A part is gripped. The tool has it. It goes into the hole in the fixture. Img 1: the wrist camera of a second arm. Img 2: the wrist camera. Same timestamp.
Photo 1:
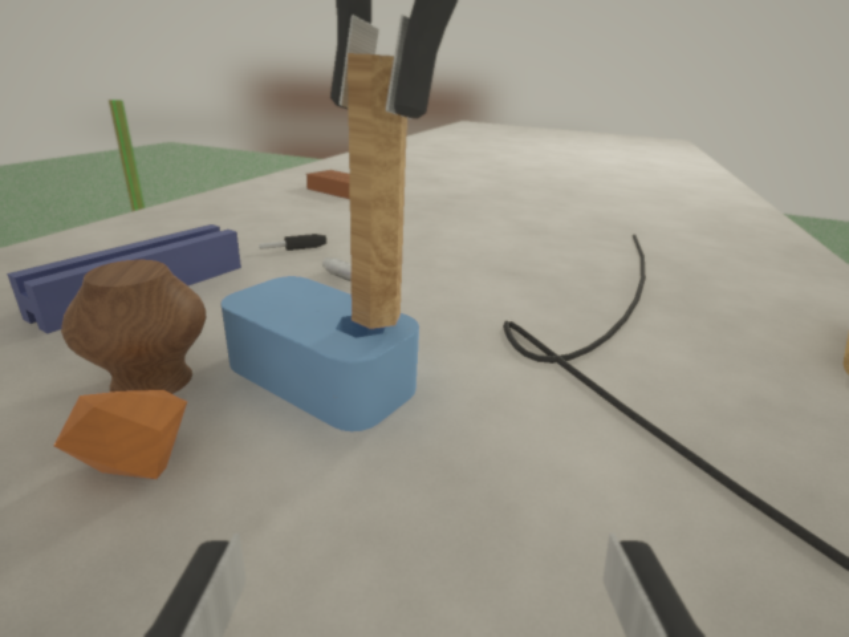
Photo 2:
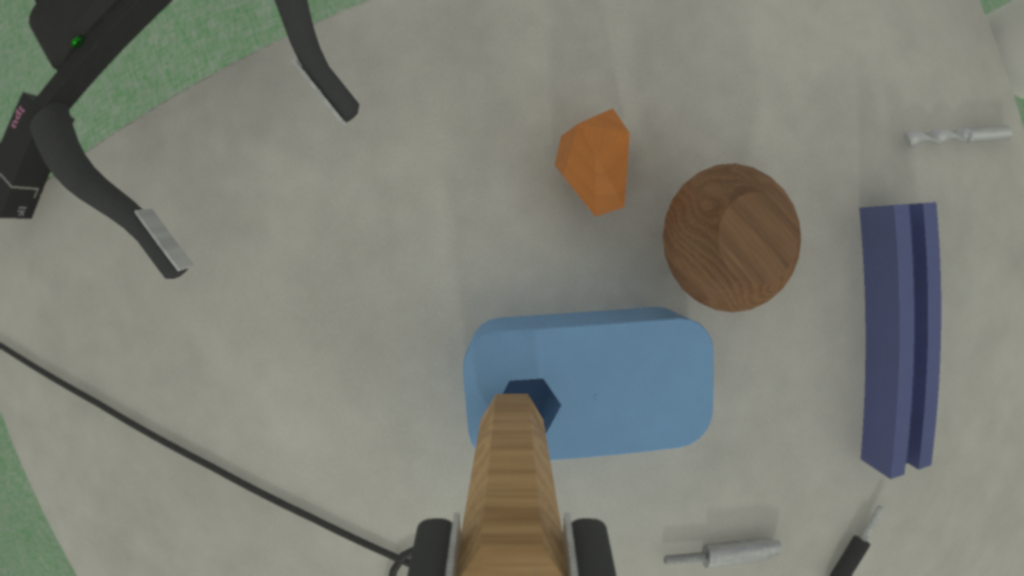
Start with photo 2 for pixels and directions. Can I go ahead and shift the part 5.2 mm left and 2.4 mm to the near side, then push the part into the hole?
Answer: Not yet. That move goes the wrong way. Turn the part 4° counterclockwise, as seen from its tail end. Shift the part 5.2 mm right and 2.4 mm to the near side. Then slide it straight in.
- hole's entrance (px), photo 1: [361, 324]
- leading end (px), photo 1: [376, 317]
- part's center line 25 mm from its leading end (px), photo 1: [377, 253]
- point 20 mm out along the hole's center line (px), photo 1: [361, 276]
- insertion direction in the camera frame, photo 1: [-0.05, 0.89, 0.45]
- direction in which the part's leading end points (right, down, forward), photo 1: [-0.05, 0.89, 0.45]
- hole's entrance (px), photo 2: [528, 407]
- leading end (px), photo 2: [511, 419]
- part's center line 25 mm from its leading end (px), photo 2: [511, 450]
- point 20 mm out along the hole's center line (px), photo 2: [530, 428]
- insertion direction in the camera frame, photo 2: [0.00, -0.08, 1.00]
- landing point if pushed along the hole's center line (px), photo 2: [511, 415]
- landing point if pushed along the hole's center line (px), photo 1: [376, 326]
